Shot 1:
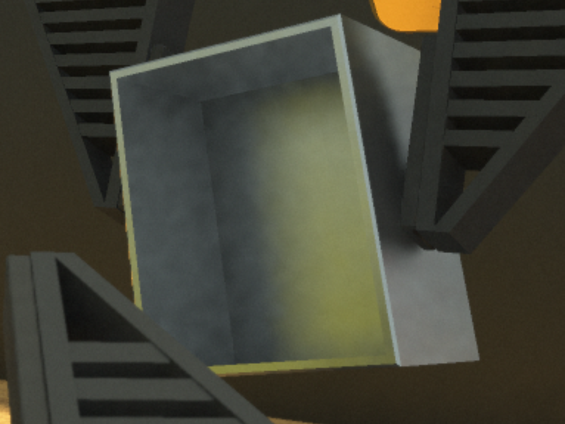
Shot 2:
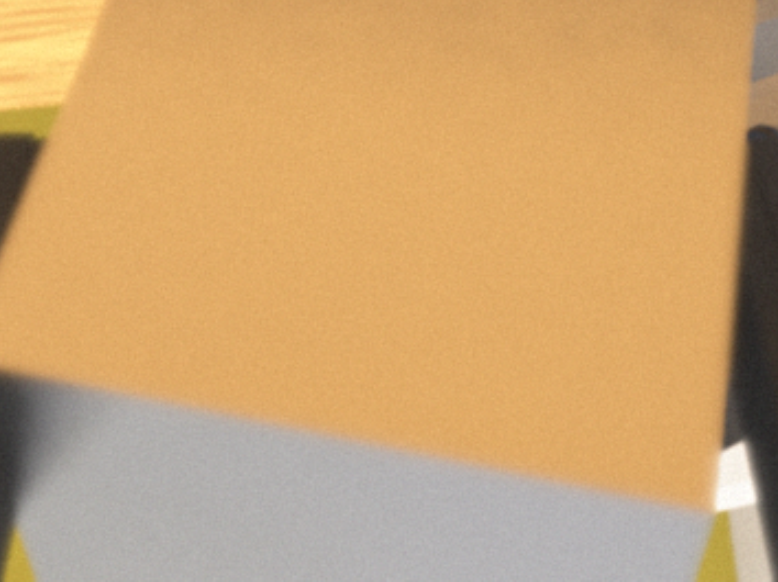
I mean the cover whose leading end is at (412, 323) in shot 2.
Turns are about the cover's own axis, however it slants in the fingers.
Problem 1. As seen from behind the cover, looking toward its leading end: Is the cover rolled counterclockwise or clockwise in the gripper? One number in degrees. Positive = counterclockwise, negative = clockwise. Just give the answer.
-11
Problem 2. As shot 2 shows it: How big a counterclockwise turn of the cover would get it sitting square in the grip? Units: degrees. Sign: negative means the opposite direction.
11
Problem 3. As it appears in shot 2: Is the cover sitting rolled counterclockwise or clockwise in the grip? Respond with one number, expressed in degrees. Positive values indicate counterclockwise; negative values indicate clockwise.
-11
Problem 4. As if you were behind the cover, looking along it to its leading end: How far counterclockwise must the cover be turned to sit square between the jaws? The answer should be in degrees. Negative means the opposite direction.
11
